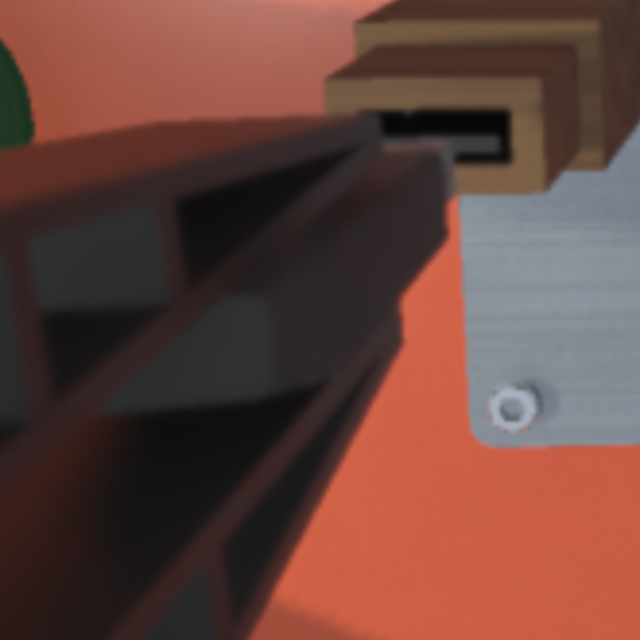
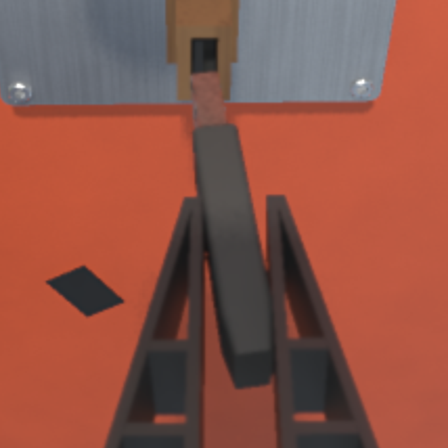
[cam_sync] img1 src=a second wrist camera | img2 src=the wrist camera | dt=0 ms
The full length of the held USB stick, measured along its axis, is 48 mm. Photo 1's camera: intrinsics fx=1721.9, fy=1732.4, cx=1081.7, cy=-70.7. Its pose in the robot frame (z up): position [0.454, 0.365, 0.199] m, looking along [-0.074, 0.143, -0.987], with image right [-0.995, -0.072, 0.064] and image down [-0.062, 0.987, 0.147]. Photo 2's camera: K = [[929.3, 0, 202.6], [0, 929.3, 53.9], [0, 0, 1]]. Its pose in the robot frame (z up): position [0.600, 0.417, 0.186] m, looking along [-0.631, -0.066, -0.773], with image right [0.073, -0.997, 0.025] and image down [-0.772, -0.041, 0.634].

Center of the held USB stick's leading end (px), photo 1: (371,175)
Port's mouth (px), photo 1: (435,137)
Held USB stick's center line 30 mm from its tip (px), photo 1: (259,267)
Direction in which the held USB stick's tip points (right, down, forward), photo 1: [-0.19, -0.04, 0.98]
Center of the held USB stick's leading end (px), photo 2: (205,96)
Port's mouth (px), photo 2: (204,64)
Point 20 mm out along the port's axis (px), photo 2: (207,144)
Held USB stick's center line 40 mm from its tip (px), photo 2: (243,312)
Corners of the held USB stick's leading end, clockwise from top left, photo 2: (190,73), (217,70), (218,117), (193,120)
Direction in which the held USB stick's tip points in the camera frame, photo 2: [-0.13, -0.72, 0.68]
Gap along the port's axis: 10 mm
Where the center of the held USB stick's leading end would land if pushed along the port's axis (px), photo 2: (203,57)
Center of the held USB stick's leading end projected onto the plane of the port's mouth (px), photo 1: (414,138)

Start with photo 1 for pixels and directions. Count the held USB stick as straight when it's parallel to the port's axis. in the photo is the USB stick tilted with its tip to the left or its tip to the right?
left

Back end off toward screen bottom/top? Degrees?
Toward screen top, 6°

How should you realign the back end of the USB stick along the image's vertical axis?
Tilt it down

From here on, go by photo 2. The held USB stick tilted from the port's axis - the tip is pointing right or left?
Left

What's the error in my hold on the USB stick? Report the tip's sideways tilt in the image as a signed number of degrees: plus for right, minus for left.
-6°
